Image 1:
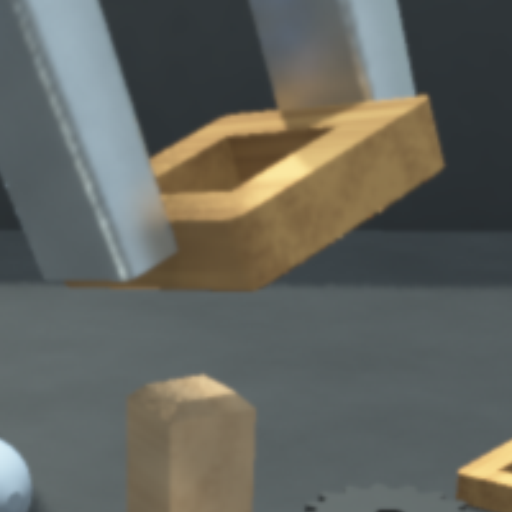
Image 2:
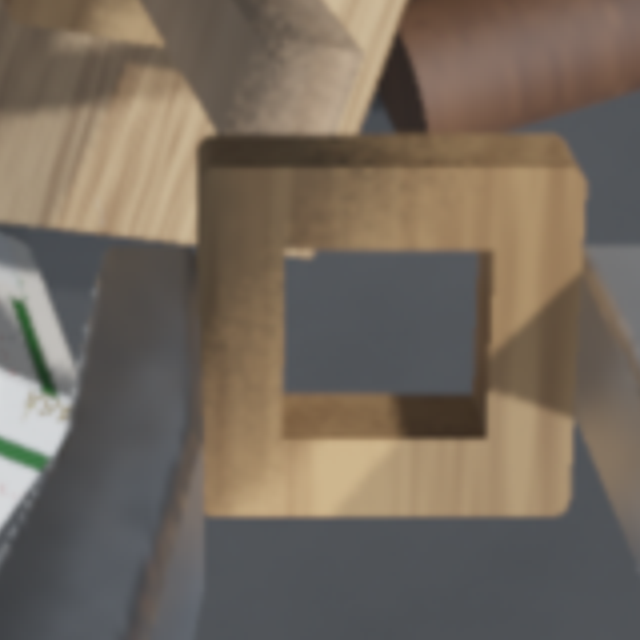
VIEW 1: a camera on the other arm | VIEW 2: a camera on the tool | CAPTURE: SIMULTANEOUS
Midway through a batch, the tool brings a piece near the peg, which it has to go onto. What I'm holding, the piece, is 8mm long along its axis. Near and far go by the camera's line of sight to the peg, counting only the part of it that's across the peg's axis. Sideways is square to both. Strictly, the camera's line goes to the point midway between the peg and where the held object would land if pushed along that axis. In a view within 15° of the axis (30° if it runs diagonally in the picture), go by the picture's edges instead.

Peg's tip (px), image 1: [190, 388]
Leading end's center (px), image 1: [249, 229]
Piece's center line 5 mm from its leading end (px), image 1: [237, 187]
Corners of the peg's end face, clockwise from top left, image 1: [146, 384], [203, 375], [235, 392], [177, 402]
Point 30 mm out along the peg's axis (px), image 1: [194, 136]
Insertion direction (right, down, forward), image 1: [0.03, 0.91, 0.40]
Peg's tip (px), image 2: [299, 106]
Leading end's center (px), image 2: [376, 303]
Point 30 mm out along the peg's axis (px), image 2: [419, 284]
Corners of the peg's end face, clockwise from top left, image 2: [274, 64], [349, 75], [323, 147], [248, 137]
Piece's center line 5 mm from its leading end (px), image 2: [383, 329]
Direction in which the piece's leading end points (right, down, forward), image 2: [0.00, -0.23, 0.97]
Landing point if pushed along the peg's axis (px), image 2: [300, 181]
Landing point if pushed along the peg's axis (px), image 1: [244, 402]

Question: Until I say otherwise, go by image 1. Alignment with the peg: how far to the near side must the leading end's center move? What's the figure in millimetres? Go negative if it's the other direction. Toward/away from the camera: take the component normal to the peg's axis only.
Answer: -5.5

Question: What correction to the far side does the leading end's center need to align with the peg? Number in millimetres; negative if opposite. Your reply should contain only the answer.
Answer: 5.5

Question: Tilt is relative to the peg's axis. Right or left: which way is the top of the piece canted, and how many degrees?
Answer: Left, 17 degrees

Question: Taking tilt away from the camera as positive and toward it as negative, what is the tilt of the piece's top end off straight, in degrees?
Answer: -5°

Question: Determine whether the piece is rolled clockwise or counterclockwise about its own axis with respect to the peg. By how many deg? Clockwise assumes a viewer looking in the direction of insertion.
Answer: Counterclockwise, 16°

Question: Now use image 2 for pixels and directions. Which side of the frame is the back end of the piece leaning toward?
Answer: Left

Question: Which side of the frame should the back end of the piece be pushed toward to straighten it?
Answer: Right
